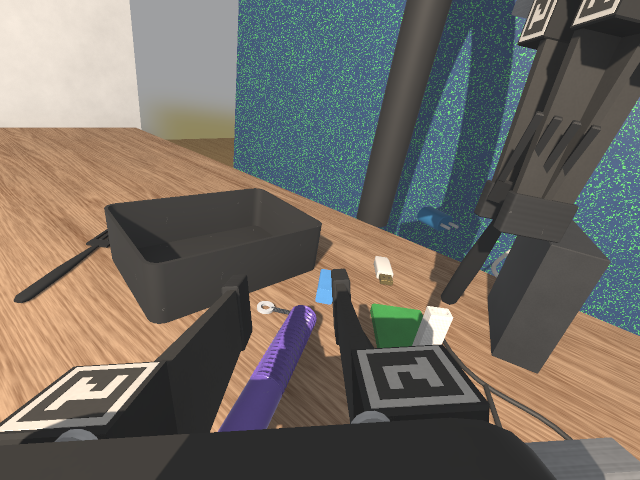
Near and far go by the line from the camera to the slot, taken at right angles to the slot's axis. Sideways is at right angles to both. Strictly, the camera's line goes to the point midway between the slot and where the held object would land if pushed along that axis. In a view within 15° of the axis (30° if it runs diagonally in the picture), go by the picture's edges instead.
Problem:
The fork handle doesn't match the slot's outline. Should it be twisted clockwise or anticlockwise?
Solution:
anticlockwise
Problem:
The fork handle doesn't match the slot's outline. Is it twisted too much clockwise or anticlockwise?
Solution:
clockwise
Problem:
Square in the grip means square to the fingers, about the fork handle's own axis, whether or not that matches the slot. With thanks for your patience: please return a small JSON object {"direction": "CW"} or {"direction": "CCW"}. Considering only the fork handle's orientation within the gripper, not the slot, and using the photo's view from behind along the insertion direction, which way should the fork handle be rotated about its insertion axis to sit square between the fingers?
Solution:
{"direction": "CCW"}
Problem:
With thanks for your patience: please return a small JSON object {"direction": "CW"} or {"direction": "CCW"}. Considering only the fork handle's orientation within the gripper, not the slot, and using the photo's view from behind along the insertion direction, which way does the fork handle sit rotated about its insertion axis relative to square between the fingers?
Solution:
{"direction": "CW"}
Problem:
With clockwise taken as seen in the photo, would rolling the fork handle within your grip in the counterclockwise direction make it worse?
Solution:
No
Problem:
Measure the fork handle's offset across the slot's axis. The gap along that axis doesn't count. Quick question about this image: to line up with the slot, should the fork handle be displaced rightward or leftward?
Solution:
It should be displaced leftward.
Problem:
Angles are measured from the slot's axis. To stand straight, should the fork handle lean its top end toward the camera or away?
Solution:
away
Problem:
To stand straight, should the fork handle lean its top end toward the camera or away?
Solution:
away
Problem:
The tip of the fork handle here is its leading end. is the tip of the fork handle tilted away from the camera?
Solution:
yes
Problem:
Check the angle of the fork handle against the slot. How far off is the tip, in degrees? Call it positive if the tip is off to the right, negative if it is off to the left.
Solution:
-6°
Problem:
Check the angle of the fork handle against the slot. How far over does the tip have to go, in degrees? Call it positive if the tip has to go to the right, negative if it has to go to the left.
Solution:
+6°
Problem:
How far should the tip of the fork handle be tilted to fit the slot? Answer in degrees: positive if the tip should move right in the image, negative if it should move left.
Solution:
+6°
